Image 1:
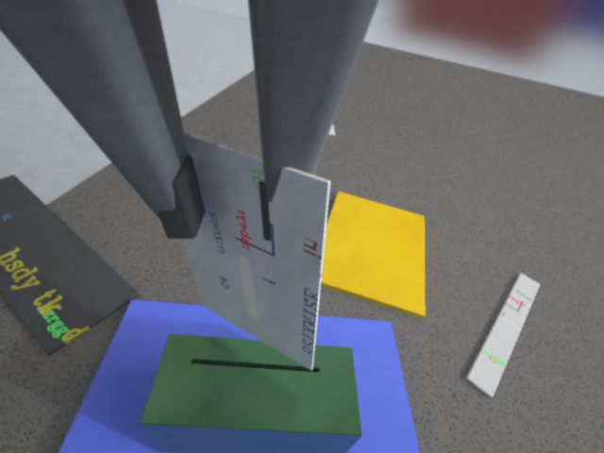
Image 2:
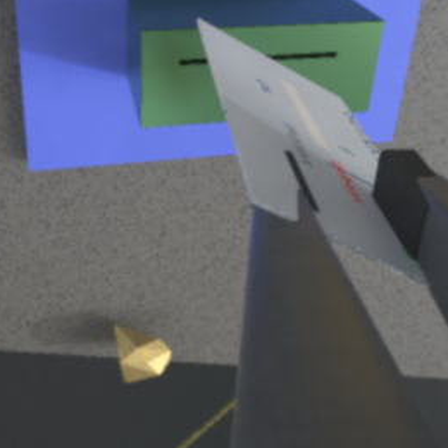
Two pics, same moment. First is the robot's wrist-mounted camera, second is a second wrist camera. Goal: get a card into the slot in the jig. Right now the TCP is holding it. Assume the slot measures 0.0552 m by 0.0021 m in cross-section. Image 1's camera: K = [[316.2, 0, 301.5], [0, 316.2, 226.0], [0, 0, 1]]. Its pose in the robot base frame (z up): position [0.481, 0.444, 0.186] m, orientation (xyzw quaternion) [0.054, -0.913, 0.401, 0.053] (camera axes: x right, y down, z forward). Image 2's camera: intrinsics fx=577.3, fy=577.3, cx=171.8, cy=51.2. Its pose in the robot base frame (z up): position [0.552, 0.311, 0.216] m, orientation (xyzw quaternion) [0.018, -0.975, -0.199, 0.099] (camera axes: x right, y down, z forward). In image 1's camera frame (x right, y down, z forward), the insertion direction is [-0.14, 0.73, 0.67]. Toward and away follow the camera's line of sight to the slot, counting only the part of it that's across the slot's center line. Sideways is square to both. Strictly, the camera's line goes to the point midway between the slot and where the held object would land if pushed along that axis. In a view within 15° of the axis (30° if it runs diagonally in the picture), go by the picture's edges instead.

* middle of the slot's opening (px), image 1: (256, 365)
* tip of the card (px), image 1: (254, 336)
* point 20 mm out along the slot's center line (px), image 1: (258, 343)
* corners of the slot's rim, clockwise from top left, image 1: (192, 358), (319, 367), (319, 372), (190, 363)
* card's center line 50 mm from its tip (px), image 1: (241, 253)
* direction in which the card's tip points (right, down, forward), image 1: [-0.02, 0.74, 0.67]
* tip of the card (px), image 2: (270, 60)
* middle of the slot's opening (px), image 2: (260, 58)
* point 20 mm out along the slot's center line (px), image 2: (281, 84)
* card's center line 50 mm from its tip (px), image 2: (319, 148)
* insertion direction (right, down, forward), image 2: [-0.19, -0.39, 0.90]
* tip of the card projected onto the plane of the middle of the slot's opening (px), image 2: (255, 42)
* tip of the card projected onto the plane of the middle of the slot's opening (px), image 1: (253, 352)

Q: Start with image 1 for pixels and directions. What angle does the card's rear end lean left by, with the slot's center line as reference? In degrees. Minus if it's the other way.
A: 7

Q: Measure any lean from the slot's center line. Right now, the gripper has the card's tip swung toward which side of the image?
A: Right

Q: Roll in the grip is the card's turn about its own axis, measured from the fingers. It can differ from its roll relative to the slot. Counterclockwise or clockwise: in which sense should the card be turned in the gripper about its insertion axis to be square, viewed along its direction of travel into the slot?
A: Counterclockwise

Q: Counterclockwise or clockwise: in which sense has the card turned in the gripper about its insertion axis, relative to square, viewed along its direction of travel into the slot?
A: Clockwise

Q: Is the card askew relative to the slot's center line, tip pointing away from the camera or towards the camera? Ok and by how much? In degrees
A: towards, 1°

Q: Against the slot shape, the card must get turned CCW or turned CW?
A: CCW

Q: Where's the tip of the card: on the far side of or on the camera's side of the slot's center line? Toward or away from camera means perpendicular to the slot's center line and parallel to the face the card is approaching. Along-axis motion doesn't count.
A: far side

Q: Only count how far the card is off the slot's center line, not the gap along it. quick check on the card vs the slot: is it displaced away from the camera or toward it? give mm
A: away from the camera, 5.8 mm
